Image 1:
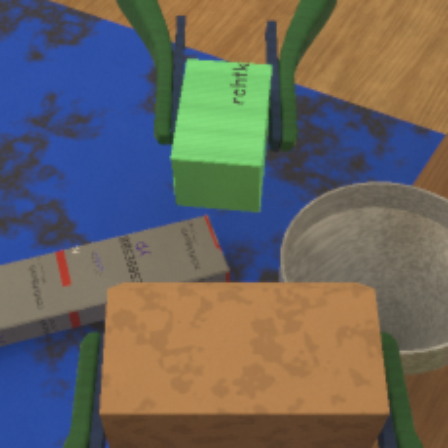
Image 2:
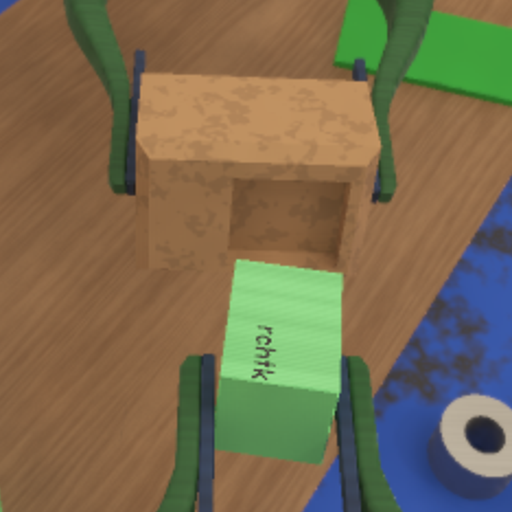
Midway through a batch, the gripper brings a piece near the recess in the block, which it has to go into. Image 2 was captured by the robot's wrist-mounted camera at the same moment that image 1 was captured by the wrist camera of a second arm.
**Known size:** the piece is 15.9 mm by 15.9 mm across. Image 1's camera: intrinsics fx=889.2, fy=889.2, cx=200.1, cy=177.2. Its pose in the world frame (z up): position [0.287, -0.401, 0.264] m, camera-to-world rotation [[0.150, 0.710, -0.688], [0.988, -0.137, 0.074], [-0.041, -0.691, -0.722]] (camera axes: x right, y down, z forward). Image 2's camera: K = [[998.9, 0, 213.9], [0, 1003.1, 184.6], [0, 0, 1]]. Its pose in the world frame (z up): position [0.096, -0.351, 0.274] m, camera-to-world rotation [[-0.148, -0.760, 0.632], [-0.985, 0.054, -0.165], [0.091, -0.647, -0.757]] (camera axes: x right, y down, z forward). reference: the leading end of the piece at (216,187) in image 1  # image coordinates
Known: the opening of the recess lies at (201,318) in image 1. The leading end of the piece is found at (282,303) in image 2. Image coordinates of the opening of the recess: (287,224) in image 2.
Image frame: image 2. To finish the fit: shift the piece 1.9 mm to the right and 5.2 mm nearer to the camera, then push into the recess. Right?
No. That move goes the wrong way. Tilt the piece's back end 7° to the right and 2° further from the camera, pivoting on its leading end. Move the piece 1.9 mm to the right and 5.2 mm further from the camera. Then push it straight in.
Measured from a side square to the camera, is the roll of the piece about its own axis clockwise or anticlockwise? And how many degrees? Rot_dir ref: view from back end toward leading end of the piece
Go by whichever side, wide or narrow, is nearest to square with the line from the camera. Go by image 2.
Clockwise, 4°
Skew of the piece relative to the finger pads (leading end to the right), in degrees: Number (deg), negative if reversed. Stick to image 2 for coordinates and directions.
5
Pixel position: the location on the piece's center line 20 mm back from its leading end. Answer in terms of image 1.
(228,99)
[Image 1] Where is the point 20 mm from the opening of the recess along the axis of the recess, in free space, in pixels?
(201,217)
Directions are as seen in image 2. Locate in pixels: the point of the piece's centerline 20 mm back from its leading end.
(274,405)
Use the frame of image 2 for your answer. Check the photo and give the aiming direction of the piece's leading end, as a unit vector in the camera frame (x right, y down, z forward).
[0.11, -0.61, 0.78]
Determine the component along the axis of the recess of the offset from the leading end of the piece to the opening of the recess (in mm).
23.6 mm
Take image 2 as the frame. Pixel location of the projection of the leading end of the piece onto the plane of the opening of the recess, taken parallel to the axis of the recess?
(274,203)
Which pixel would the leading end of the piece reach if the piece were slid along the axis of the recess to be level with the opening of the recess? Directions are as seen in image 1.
(218,306)
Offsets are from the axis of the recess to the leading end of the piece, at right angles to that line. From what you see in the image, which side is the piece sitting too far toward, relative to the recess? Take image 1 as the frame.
The right
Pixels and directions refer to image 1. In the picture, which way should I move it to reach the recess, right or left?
left
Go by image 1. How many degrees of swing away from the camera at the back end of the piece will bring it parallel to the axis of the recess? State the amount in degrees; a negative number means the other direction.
1
